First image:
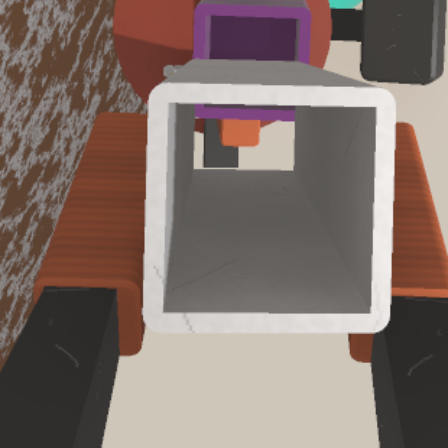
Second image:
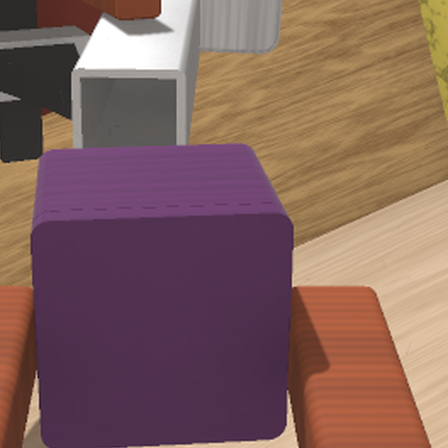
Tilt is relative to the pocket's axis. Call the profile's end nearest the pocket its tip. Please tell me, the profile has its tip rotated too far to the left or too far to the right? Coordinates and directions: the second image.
Too far to the left.
